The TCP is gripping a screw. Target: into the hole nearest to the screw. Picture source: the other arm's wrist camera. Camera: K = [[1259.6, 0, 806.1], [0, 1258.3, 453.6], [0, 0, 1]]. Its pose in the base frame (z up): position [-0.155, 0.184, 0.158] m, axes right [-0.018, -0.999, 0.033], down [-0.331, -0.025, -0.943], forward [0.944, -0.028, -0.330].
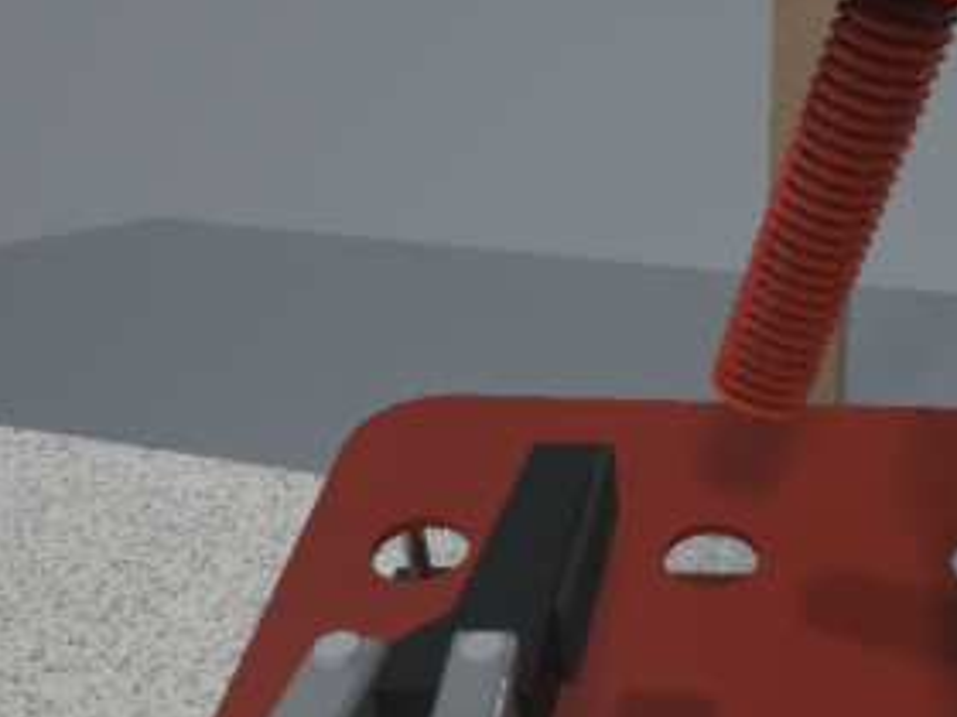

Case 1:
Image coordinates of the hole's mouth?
(711, 554)
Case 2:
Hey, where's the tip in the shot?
(757, 391)
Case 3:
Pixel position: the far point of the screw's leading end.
(756, 366)
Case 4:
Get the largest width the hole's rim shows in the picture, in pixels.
95 px
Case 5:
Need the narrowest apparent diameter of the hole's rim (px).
63 px
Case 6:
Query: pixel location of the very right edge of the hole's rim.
(758, 554)
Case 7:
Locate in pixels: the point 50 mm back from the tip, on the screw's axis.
(869, 89)
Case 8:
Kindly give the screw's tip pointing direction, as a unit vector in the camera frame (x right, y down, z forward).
[-0.32, 0.77, 0.55]
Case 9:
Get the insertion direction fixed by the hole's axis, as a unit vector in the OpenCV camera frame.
[-0.04, 0.79, 0.61]
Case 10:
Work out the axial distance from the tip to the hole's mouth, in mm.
35.9 mm
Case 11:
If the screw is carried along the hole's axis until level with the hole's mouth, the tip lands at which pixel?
(754, 563)
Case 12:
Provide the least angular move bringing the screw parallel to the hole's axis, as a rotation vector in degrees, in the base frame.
[-16, -2, -5]
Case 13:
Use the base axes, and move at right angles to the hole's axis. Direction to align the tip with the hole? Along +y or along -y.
+y
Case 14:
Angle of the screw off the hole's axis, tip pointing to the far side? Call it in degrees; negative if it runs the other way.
-1
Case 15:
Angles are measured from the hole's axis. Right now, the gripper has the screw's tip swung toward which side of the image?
Left
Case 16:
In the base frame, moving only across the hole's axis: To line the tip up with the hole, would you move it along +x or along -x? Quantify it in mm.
+x, 1.7 mm
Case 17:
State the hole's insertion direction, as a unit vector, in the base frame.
[0.31, 0.00, -0.95]
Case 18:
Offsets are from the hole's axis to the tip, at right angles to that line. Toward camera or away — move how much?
2.1 mm away from the camera.
